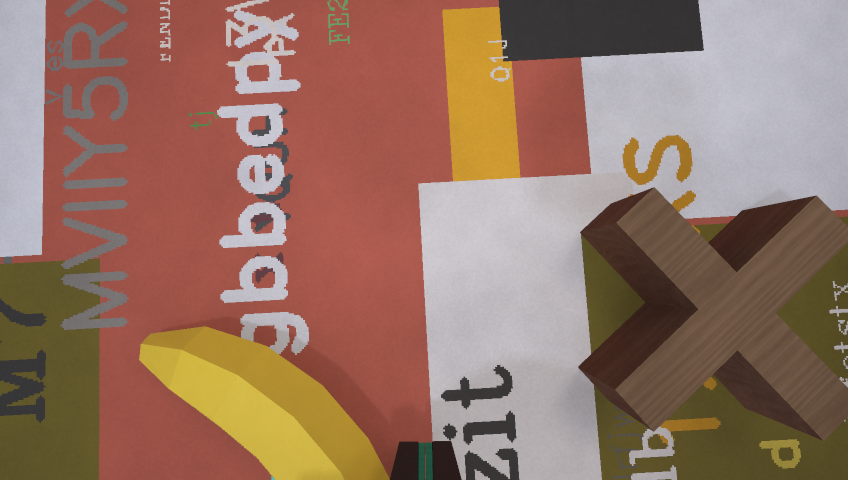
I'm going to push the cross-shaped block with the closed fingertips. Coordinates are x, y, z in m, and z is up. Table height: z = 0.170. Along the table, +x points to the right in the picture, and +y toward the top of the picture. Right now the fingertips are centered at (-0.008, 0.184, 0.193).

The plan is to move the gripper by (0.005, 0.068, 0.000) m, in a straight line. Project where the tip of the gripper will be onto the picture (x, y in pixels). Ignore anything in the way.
(442, 223)

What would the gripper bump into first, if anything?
Nothing

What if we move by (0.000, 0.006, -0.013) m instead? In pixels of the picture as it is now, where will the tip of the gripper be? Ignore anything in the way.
(425, 419)

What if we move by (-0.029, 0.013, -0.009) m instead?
(331, 399)
